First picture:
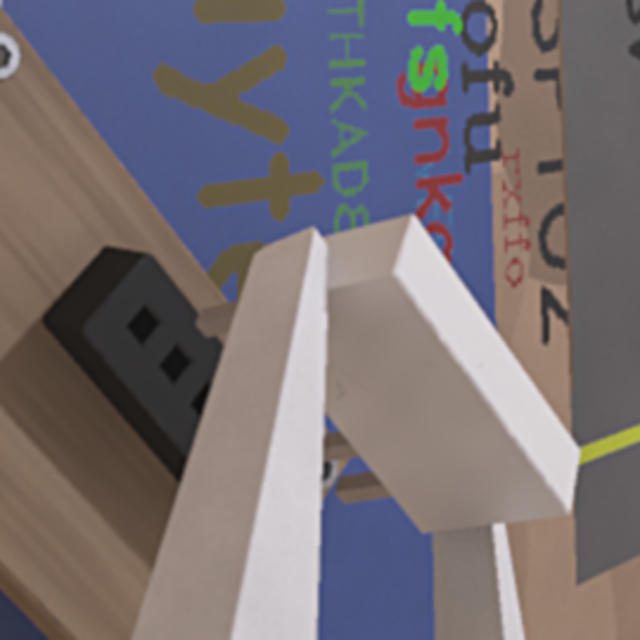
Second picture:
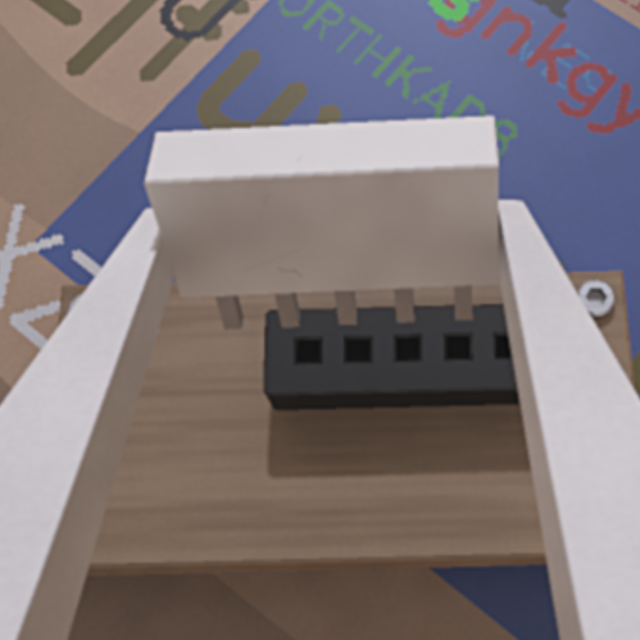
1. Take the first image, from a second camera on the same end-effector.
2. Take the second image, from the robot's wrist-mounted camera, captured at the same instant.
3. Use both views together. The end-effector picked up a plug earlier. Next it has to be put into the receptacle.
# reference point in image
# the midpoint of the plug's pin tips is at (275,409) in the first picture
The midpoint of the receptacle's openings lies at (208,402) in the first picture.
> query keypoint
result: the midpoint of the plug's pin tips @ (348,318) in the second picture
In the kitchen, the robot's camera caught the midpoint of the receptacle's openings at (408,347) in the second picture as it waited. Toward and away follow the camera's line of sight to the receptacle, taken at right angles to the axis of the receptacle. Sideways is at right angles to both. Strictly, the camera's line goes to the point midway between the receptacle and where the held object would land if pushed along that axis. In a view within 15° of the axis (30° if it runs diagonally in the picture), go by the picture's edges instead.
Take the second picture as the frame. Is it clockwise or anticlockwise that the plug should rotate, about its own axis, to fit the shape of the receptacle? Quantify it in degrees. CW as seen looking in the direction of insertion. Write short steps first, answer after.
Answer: Across its leading end, its midline runs from (225,323) to (472,312)
Matched to the receptacle, that would run from (225,323) to (472,312)
So it's rolled about 0°
So: 0°
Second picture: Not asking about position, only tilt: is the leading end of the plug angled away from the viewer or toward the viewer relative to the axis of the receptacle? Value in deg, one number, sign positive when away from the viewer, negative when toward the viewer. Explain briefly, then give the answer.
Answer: Leading end at (348,318)
30 mm back along its center line: (323,157)
If it were straight, that would be at (330,237)
The difference has a component of 87.6 px away from the viewer
At about 7.85 px/mm, that's 87.6 / 7.85 = 11.2 mm
Its back end leans asin(11.2 / 30) = 22° that way, so its leading end points toward the viewer
So: -22
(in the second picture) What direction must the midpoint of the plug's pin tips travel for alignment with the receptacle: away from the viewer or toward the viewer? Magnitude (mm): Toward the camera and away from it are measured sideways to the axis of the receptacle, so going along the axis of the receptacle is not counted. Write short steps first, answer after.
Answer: The second picture: leading end at (348,318), receptacle at (408,347)
The first picture: leading end at (275,409), receptacle at (208,402)
Let g be the gap along the axis, d the offset away from the second picture's camera, and s the offset to the right in the second picture
s ≈ -8.2 mm
In the second picture it looks 4.6 mm out along the axis: 0.28 g + 0.96 d + 0.08 s = 4.6
In the first picture it looks 8.3 mm out along the axis: 0.63 g + 0.26 d + 0.74 s = 8.3
Solving: g = 23.4 mm, d = -1.3 mm
So: 1.3 mm away
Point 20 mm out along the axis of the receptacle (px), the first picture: (300,430)
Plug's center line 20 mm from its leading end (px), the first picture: (409,384)
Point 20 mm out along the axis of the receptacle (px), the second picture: (405,308)
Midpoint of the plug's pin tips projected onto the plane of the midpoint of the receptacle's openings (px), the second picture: (358,362)
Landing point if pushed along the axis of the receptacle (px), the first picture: (167,377)
